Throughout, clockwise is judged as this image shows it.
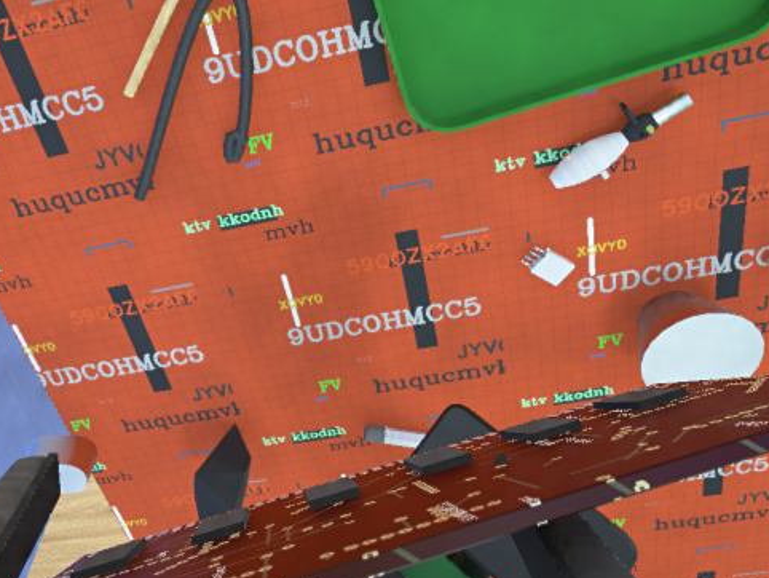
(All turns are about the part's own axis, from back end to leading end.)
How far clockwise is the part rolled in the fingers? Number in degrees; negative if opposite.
-16
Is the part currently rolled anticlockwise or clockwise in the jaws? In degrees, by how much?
Anticlockwise, 16°
